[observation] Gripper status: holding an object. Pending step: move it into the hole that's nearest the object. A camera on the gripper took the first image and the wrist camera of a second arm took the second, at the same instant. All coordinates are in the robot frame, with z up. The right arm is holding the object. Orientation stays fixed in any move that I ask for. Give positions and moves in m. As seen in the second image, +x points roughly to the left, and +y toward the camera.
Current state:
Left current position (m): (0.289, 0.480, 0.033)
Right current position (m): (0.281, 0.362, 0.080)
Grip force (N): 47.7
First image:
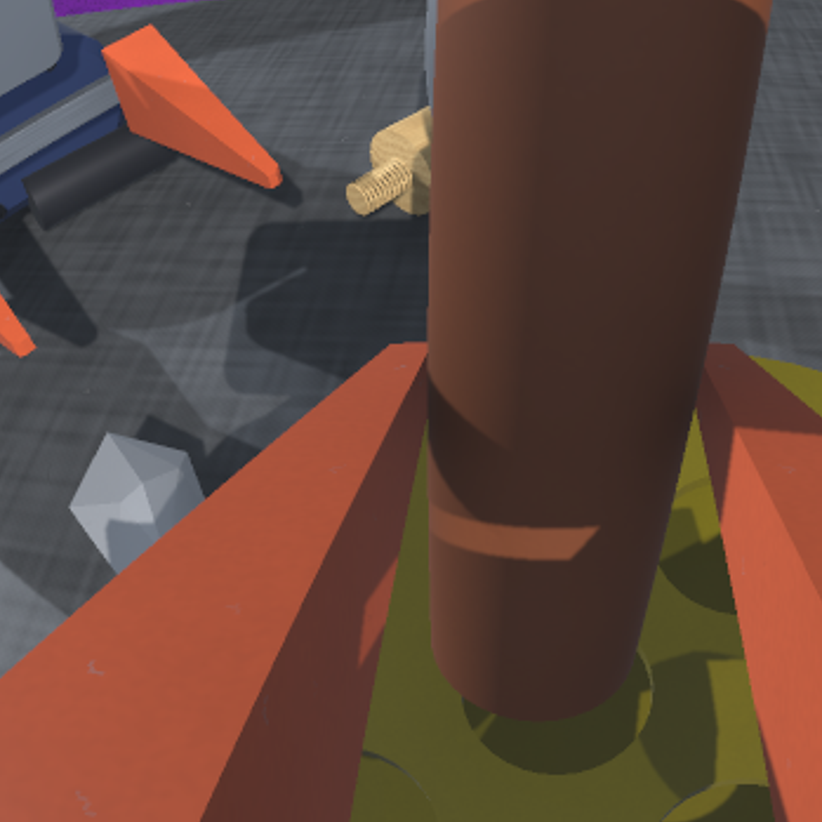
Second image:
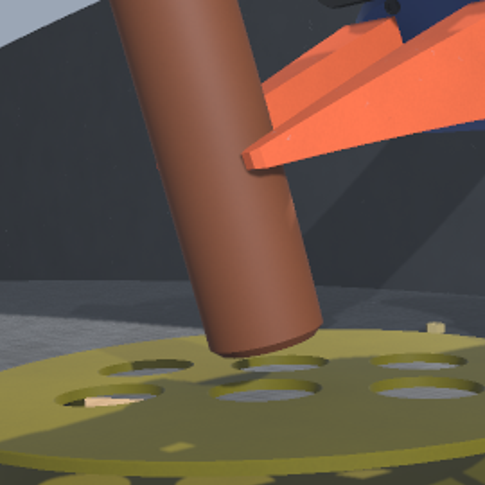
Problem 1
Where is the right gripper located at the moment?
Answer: (0.281, 0.362, 0.080)
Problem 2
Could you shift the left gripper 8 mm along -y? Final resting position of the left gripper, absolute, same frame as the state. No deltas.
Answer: (0.289, 0.472, 0.033)
